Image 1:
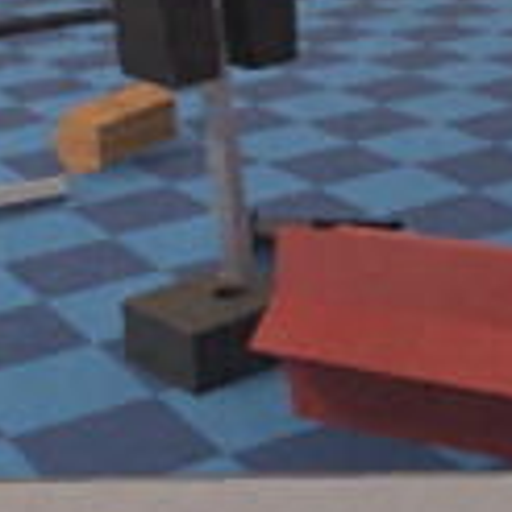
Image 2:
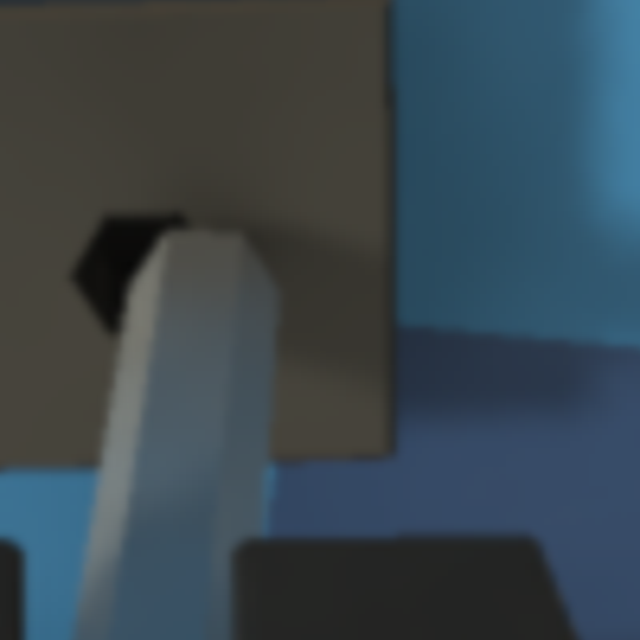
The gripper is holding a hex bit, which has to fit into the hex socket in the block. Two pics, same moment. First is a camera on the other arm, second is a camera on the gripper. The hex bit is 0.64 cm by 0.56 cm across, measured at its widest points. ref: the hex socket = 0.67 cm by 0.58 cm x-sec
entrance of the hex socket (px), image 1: (229, 292)
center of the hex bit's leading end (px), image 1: (239, 278)
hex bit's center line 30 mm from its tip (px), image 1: (219, 117)
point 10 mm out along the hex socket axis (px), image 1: (224, 237)
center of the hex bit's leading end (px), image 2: (205, 286)
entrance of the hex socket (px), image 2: (144, 274)
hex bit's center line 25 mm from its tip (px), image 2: (171, 572)
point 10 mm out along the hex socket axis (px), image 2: (146, 370)
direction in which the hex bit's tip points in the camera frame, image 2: [0.07, -0.23, 0.97]
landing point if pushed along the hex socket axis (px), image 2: (204, 270)
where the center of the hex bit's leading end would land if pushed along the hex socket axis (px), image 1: (240, 288)
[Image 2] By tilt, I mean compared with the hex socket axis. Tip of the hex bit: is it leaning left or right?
Right.
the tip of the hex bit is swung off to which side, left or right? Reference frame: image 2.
right
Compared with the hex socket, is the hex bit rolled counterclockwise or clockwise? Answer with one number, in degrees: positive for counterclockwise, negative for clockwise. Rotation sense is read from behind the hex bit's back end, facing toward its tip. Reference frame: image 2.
-2
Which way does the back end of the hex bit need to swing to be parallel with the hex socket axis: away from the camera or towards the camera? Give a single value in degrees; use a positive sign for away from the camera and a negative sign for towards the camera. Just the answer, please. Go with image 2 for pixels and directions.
-1
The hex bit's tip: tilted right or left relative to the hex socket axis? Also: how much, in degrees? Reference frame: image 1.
right, 3 degrees
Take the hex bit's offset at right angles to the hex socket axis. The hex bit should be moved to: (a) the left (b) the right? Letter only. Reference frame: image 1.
a
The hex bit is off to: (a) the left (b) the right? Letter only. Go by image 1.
b
